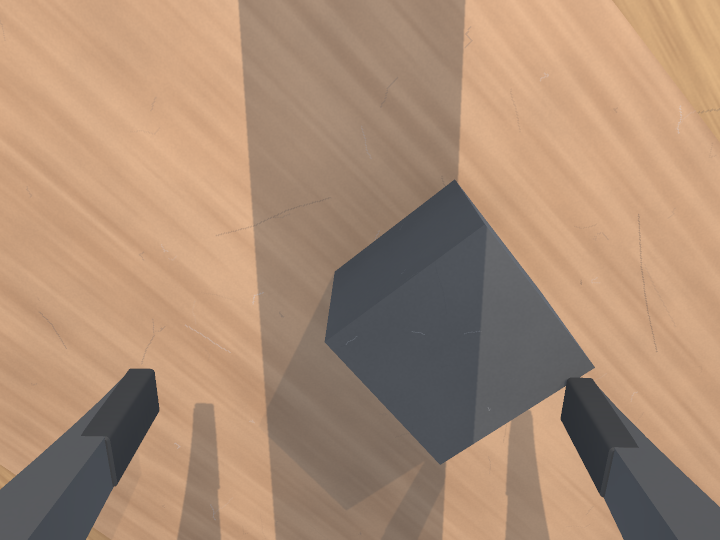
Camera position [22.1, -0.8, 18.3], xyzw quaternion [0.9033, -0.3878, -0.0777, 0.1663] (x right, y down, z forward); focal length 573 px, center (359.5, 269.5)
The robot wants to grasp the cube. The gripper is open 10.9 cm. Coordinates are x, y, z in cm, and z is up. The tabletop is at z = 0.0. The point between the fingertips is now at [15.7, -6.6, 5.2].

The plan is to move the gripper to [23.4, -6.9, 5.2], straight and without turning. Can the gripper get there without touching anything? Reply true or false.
true
